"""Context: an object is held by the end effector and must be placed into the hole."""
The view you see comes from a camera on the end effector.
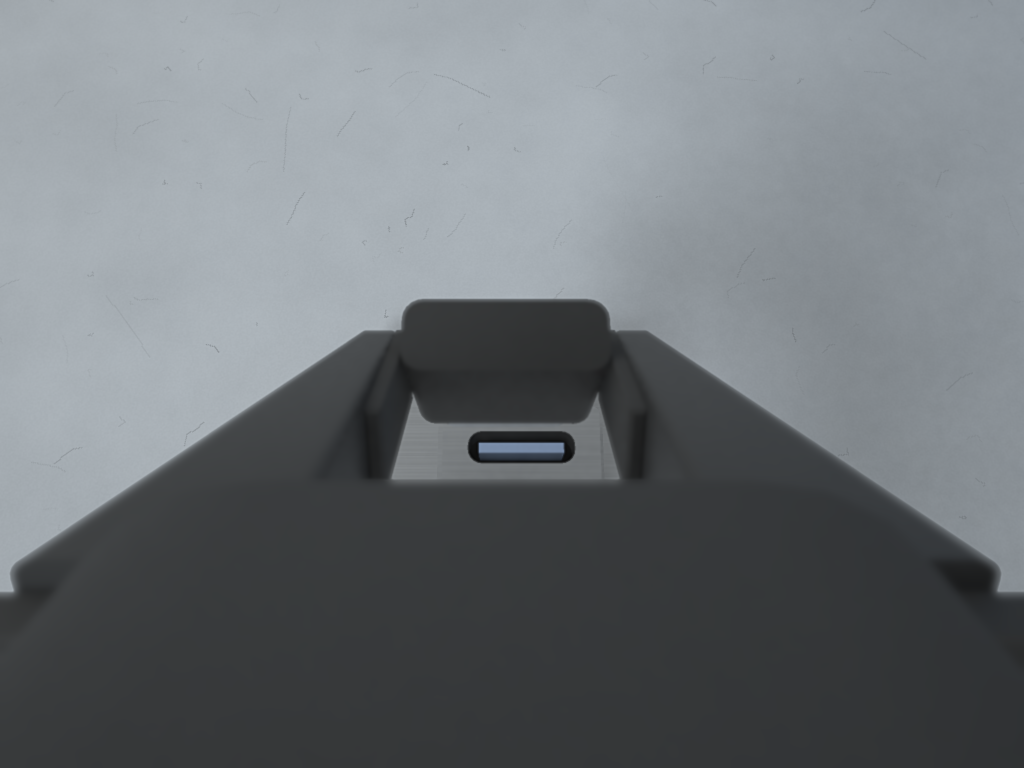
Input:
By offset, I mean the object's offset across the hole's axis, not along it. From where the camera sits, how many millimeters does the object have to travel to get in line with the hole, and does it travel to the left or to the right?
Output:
4.0 mm, to the right
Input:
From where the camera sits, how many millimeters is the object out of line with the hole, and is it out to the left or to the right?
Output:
4.0 mm, to the left
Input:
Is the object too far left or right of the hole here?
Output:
left
